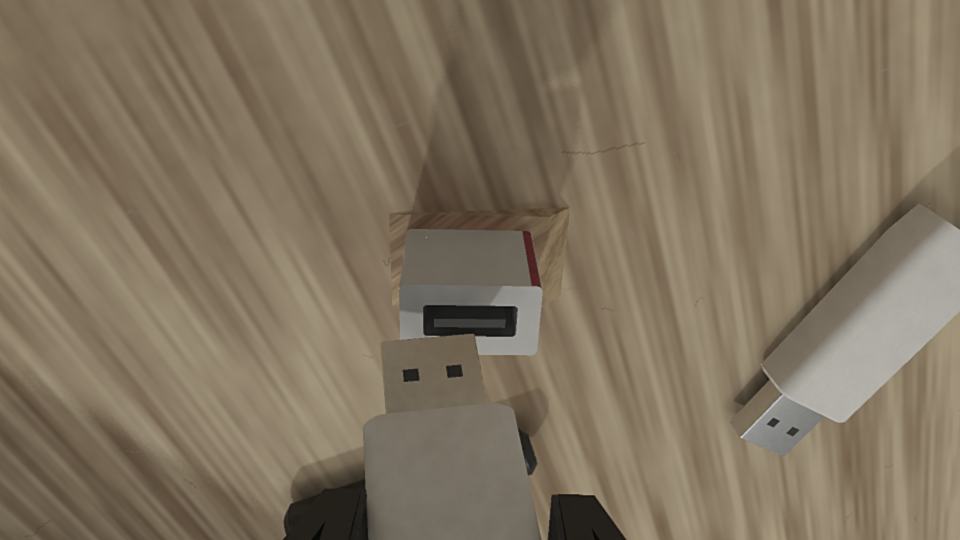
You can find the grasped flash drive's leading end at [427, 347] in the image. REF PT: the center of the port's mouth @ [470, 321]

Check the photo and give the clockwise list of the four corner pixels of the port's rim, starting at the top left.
[422, 304], [518, 306], [515, 337], [423, 336]

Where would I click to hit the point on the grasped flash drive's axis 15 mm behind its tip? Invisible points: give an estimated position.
[441, 451]

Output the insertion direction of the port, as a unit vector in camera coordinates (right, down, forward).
[-0.03, -0.51, 0.86]

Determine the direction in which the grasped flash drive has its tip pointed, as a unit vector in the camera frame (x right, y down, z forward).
[-0.15, -0.73, 0.67]

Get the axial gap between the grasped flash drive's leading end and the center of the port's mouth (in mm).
4

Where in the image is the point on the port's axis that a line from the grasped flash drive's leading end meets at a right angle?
[470, 340]

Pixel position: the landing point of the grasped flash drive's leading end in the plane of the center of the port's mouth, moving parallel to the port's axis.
[428, 328]

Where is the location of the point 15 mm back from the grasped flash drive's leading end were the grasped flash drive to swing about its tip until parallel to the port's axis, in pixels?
[423, 428]

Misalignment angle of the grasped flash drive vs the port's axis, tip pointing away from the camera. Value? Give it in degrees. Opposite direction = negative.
-16

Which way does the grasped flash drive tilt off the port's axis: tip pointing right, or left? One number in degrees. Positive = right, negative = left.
-8

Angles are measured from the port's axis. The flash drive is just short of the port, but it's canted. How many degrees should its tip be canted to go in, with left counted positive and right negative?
-8°

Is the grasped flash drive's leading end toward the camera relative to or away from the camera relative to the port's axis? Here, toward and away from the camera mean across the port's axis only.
Away

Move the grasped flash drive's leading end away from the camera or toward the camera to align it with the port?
Toward
